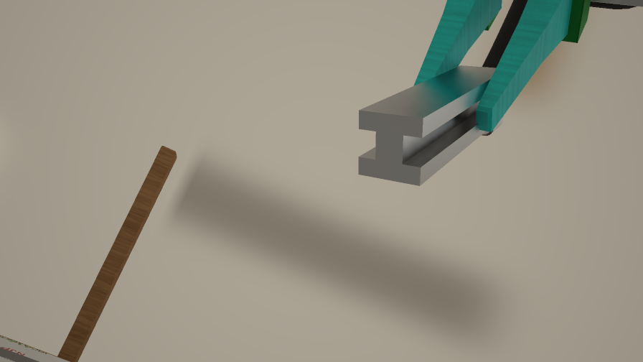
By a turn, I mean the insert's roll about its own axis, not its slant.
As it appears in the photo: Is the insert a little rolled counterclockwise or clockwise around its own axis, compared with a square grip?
Counterclockwise
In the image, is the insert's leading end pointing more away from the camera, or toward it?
Toward
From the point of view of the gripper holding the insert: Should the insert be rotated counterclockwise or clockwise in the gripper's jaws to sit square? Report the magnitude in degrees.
Counterclockwise, 5.5°
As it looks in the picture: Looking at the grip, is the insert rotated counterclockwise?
Yes
